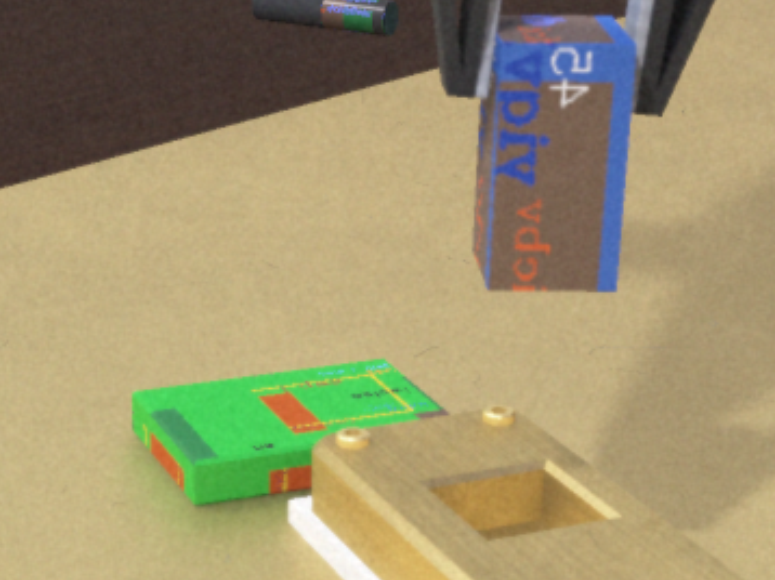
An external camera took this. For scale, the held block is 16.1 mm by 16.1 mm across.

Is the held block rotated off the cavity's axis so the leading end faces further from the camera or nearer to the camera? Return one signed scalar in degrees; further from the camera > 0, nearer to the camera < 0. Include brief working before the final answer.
If it were straight, the held block would be seen about 72° from end-on
It's seen about 72° from end-on
Its upper end leans 72 - 72 = 0°
=> 0
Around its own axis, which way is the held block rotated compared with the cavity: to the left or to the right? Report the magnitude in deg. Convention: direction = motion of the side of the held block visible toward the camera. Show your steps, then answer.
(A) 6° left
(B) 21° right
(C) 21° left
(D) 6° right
Across its leading end, its midline runs from (479, 270) to (604, 271)
Matched to the cavity, that would run from (486, 278) to (597, 264)
So it's rolled about 21° to the left
=> C
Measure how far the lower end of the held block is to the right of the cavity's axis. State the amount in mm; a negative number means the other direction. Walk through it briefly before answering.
Leading end at (542, 271), cavity at (518, 498)
Gap along the axis ≈ 32.8 mm
Pushed straight in, it lands at (527, 503)
Its miss has a component of 9.1 px to the right
Scale that way ≈ 7.49 px/mm
Offset = 9.1 / 7.49 = 1.2 mm
=> 1.2
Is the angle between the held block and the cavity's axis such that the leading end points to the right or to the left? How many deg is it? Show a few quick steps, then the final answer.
Leading end at (542, 271)
30 mm back along its center line: (558, 36)
If it were straight, that would be at (557, 36)
The difference has a component of 0.6 px to the right
At about 8.26 px/mm, that's 0.6 / 8.26 = 0.1 mm
Its upper end leans asin(0.1 / 30) = 0° that way
=> 0°
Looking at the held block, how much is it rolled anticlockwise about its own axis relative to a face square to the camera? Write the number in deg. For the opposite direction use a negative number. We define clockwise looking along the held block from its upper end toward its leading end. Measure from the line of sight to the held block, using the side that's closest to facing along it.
10
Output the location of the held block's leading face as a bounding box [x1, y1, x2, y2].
[472, 251, 616, 291]
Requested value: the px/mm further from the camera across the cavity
3.1
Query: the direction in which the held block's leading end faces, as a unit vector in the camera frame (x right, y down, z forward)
[-0.02, 0.92, 0.40]
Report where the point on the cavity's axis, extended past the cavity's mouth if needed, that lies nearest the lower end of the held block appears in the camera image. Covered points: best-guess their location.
(533, 266)
